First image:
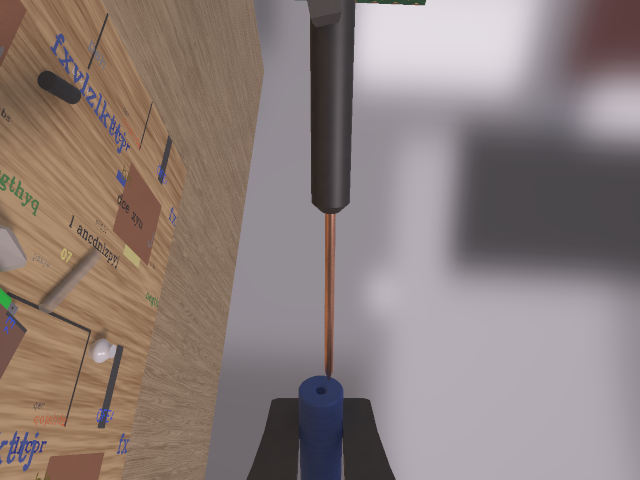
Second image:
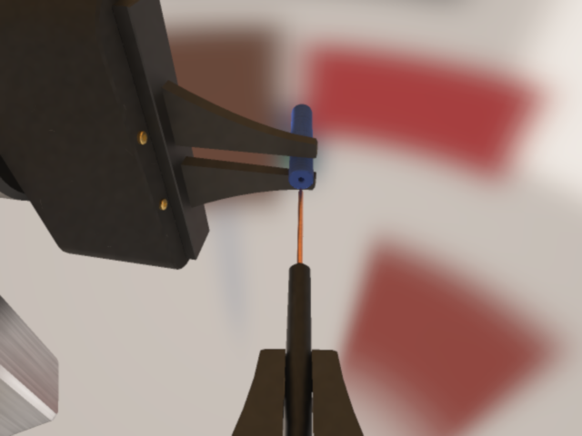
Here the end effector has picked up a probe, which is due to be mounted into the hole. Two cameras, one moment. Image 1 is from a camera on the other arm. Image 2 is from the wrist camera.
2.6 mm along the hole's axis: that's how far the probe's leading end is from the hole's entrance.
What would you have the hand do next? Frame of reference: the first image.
Shift the probe 2 mm to the left. Then slide it straight in.
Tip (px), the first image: (328, 380)
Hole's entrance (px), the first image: (320, 389)
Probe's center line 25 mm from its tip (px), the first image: (329, 279)
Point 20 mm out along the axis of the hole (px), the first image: (321, 312)
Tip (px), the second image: (300, 187)
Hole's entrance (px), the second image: (301, 180)
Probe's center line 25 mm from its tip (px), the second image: (300, 234)
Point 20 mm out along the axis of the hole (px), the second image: (300, 215)
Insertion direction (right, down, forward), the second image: [0.03, -0.70, 0.71]
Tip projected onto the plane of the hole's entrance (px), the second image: (300, 183)
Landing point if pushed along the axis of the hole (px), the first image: (328, 389)
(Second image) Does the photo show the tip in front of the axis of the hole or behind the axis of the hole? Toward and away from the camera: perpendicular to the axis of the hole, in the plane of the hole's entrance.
Behind
